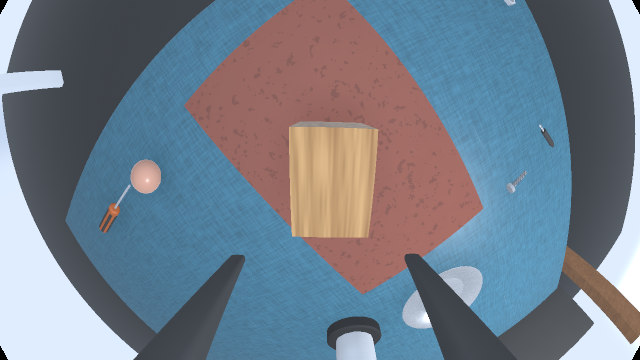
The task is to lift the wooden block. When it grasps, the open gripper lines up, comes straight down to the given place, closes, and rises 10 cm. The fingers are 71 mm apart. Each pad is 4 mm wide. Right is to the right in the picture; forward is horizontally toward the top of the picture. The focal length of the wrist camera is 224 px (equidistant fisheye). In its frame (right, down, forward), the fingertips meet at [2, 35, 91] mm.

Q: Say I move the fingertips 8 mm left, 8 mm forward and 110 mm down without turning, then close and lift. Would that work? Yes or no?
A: No
